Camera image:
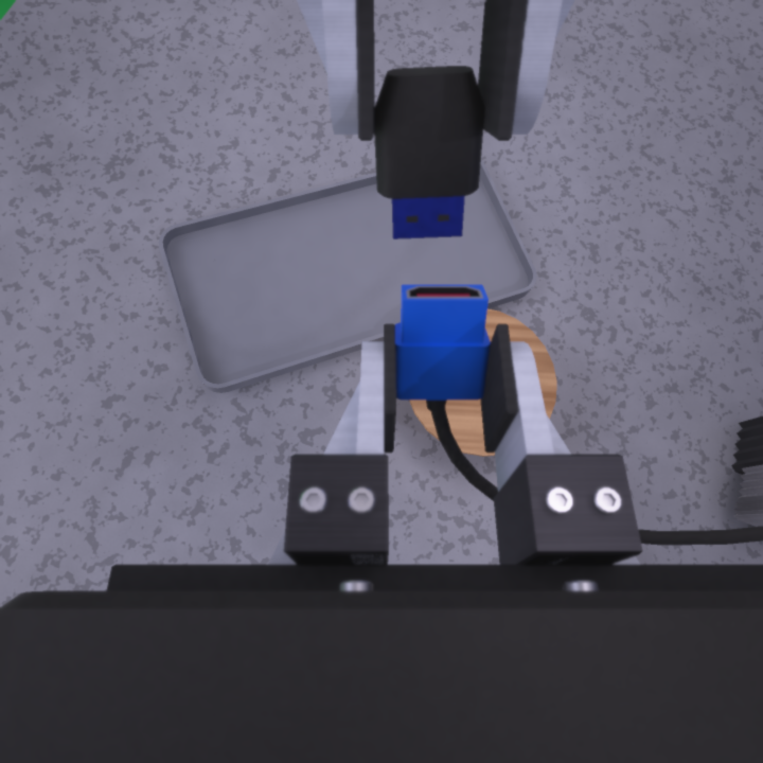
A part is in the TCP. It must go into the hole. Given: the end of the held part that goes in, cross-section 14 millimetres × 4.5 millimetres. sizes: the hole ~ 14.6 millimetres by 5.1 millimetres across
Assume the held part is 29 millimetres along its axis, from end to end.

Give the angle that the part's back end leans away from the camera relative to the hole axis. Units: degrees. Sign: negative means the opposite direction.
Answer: -9

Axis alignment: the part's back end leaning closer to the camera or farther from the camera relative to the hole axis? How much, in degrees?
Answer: closer, 9 deg

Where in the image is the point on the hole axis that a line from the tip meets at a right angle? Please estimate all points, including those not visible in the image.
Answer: (447, 239)

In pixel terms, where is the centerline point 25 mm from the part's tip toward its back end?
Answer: (429, 99)

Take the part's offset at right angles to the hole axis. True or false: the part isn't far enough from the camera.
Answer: False

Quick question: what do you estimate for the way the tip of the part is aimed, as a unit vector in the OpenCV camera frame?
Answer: [0.04, 0.75, 0.66]

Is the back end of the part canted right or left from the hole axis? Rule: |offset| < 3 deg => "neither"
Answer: neither

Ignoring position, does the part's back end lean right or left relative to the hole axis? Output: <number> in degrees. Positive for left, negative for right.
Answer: 1

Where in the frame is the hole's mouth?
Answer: (443, 292)

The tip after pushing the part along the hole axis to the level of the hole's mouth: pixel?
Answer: (424, 285)

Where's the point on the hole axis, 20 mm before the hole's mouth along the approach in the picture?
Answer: (450, 194)

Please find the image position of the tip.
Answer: (426, 233)

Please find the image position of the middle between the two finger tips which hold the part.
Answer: (429, 131)

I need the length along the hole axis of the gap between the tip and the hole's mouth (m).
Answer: 0.0114 m
